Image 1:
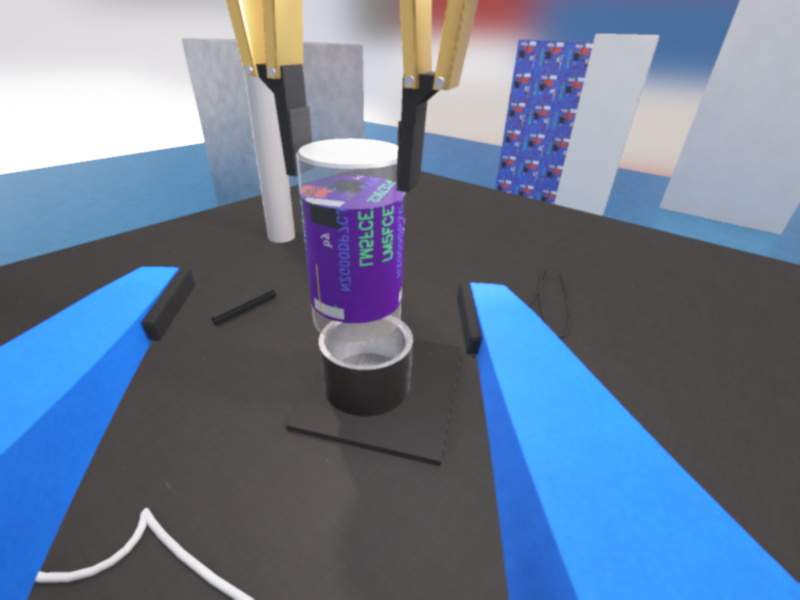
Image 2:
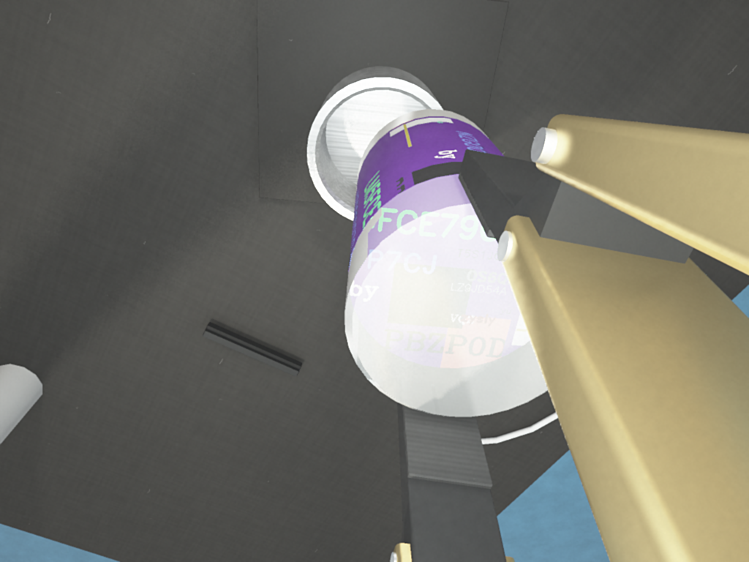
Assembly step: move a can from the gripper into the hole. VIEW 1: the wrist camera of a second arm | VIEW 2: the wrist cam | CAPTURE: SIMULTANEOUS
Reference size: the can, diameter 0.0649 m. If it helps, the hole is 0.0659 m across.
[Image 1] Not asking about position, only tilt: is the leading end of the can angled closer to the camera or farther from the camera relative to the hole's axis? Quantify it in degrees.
0°
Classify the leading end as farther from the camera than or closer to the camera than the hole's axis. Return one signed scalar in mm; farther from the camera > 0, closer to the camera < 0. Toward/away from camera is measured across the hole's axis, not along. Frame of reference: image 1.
-20
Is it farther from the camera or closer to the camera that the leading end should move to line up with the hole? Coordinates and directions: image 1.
farther
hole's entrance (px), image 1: (366, 337)
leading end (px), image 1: (357, 317)
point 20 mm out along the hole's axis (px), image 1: (365, 318)
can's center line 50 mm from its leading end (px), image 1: (355, 257)
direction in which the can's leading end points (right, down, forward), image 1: [-0.03, 0.84, 0.54]
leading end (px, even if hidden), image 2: (427, 180)
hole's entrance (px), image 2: (381, 156)
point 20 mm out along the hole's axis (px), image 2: (382, 167)
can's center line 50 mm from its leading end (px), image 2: (439, 221)
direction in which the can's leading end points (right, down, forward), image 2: [0.00, -0.48, 0.88]
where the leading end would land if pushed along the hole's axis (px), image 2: (421, 160)
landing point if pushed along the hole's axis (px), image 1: (358, 353)
